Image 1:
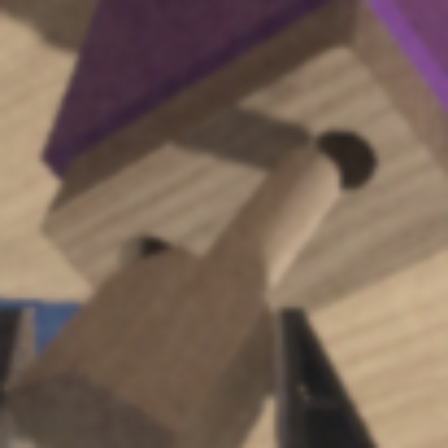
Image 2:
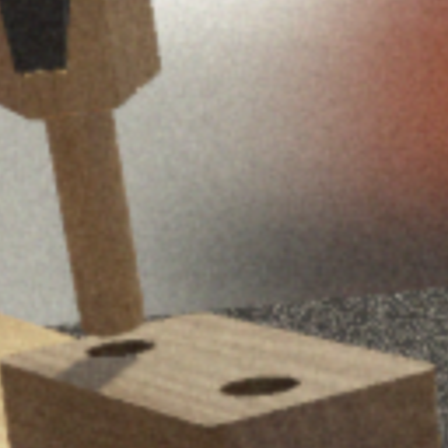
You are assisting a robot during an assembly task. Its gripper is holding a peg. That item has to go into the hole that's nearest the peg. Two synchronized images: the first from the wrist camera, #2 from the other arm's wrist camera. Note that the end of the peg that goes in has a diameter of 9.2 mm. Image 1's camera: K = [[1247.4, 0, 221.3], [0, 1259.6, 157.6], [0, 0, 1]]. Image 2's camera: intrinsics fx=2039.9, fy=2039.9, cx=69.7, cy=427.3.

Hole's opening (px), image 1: (340,161)
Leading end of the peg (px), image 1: (308,177)
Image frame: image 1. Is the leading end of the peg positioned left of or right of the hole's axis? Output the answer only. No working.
Left
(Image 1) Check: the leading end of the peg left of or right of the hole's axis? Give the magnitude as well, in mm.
Left, 3.8 mm
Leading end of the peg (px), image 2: (113,321)
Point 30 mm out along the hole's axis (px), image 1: (316,298)
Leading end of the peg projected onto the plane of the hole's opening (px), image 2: (116,355)
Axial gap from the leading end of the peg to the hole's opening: 4.8 mm
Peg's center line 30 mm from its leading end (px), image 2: (79,119)
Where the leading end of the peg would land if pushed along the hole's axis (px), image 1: (312,158)
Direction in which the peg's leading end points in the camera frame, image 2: [0.16, 0.86, 0.49]
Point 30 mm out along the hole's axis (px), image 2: (97,135)
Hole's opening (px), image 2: (120,348)
